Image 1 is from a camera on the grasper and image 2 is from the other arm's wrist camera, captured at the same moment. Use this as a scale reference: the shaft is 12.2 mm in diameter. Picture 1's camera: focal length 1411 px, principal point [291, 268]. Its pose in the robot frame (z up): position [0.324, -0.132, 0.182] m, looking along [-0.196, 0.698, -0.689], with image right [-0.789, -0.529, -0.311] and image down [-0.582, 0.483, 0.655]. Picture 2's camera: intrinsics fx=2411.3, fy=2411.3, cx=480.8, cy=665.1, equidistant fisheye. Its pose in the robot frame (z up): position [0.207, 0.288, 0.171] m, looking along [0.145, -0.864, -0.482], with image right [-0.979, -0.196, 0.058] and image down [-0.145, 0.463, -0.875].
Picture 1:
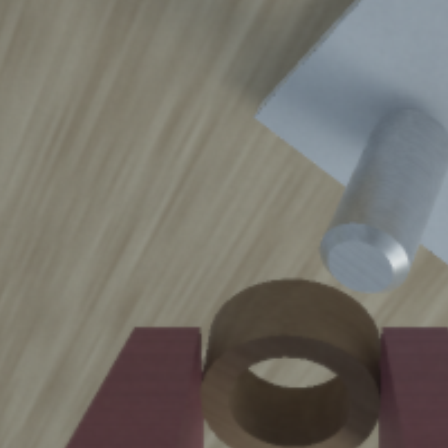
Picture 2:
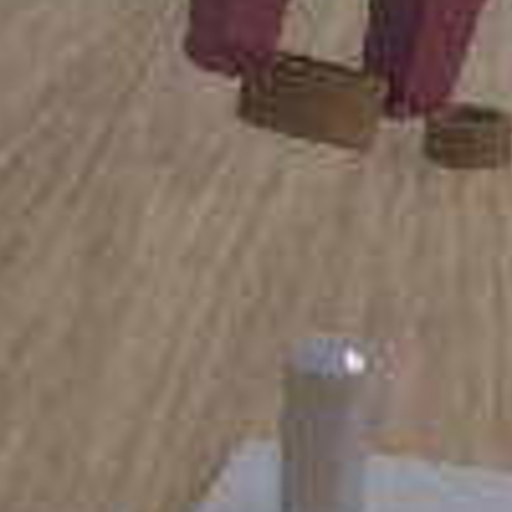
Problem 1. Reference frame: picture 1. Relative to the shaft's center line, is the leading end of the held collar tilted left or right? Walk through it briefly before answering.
Leading end at [294, 344]
10 mm back along its center line: [289, 406]
If it were straight, that would be at [265, 409]
The difference has a component of 20.9 px right
At about 9.38 px/mm, that's 20.9 / 9.38 = 2.2 mm
Its back end leans asin(2.2 / 10) = 13° that way, so its leading end points left
=> Left
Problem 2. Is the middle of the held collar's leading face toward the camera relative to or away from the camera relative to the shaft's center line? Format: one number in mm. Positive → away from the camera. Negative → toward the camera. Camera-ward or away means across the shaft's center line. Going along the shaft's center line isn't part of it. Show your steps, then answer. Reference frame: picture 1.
Picture 1: leading end at [294, 344], shaft at [360, 267]
Picture 2: leading end at [302, 131], shaft at [327, 344]
Let g be the gap along the axis, d the offset away from picture 1's camera, and s the offset to the right in picture 1
s ≈ -3.5 mm
In picture 1 it looks 10.8 mm out along the axis: 0.71 g + 0.7 d + 0.01 s = 10.8
In picture 2 it looks 28.9 mm out along the axis: 0.93 g - 0.36 d + 0.03 s = 28.9
Solving: g = 26.7 mm, d = -11.6 mm
=> -11.6
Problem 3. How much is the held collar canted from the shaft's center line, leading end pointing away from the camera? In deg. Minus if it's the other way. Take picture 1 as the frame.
9
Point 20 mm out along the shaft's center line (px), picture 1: [314, 375]
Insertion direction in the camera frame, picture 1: [0.31, -0.65, 0.69]
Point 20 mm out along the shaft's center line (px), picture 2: [332, 204]
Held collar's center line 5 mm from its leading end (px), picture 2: [311, 96]
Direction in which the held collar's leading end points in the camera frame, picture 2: [-0.26, 0.92, 0.30]
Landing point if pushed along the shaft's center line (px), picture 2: [296, 314]
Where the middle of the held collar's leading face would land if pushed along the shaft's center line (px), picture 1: [360, 196]
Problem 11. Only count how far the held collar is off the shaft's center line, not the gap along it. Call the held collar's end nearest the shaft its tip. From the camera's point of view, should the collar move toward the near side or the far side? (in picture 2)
Toward the near side.
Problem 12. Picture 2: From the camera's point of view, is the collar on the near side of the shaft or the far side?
The far side.
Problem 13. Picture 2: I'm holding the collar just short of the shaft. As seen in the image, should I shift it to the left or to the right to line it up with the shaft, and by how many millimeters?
To the right, 4.3 mm
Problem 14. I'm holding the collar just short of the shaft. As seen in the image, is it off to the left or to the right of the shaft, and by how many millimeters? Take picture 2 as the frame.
To the left, 4.3 mm
